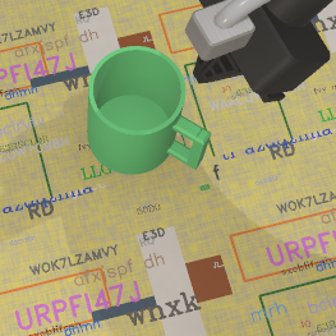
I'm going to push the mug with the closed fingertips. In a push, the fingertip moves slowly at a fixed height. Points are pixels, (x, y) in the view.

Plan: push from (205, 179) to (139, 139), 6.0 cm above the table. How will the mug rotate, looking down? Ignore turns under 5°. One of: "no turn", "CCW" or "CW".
CW

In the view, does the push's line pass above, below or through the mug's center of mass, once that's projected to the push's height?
Below it

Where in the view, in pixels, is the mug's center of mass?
(139, 119)

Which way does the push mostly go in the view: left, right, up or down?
left
